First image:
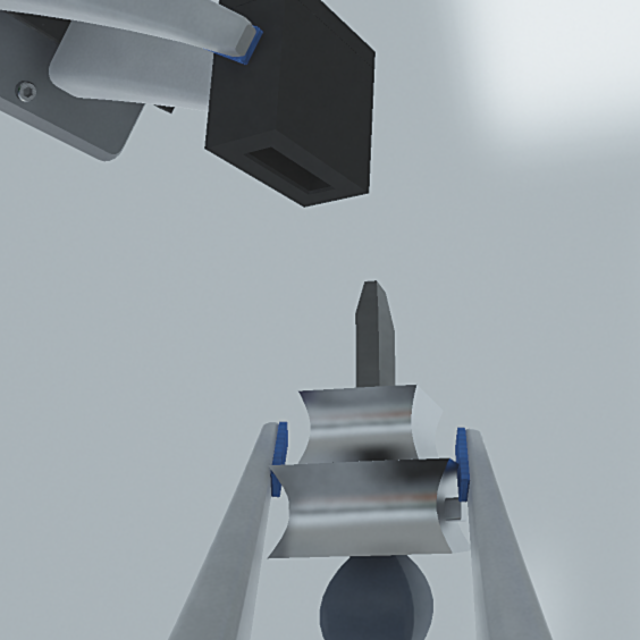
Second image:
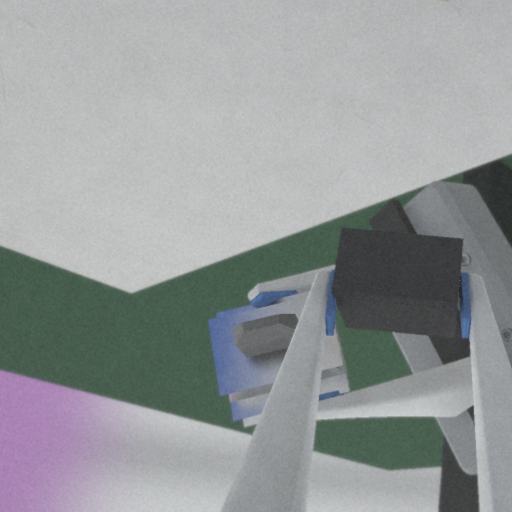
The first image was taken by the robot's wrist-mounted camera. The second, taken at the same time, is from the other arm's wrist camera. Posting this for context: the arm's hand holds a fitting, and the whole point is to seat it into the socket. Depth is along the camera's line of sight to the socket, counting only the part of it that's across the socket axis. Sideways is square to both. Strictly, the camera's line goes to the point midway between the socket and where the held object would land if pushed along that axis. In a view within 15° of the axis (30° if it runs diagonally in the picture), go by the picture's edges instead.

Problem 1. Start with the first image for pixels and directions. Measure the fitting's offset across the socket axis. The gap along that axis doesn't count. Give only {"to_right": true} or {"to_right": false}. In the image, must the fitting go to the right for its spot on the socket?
{"to_right": false}

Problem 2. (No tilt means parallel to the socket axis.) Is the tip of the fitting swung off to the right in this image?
No.

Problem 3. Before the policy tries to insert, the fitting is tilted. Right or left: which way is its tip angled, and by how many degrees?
Left, 3 degrees

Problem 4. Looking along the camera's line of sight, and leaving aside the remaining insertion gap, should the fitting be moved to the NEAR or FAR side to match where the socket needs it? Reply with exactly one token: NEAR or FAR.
NEAR
